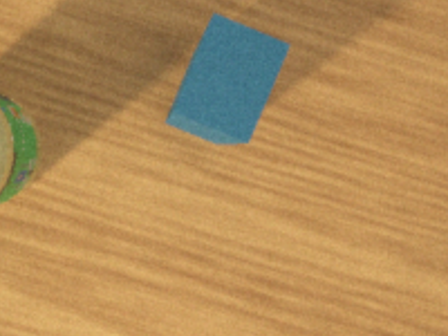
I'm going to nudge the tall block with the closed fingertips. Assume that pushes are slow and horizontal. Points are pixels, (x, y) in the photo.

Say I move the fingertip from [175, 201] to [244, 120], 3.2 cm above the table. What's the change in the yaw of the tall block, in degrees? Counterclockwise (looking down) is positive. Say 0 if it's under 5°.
31
